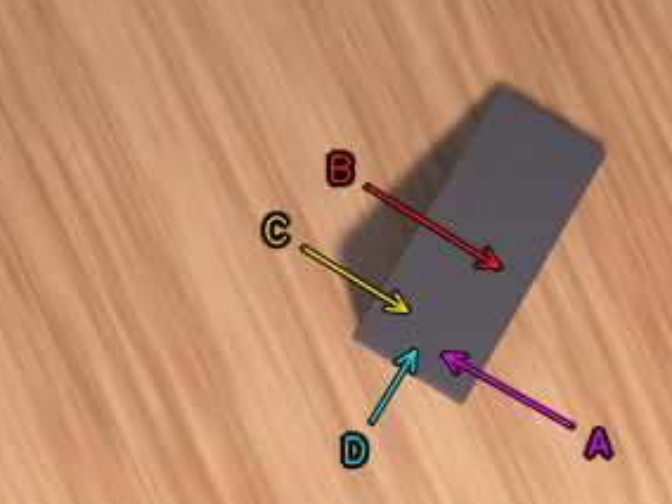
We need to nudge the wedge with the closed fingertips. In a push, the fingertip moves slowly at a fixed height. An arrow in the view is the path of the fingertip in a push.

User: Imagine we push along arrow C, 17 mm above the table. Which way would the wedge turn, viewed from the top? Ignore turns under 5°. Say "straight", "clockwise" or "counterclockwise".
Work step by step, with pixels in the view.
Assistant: The push goes from (303, 248) to (406, 310).
In the view, it goes mostly right.
The center of mass is at (462, 273).
The push's line passes below the center of mass.
Pushing right, below the center of mass, turns it counterclockwise.
Answer: counterclockwise
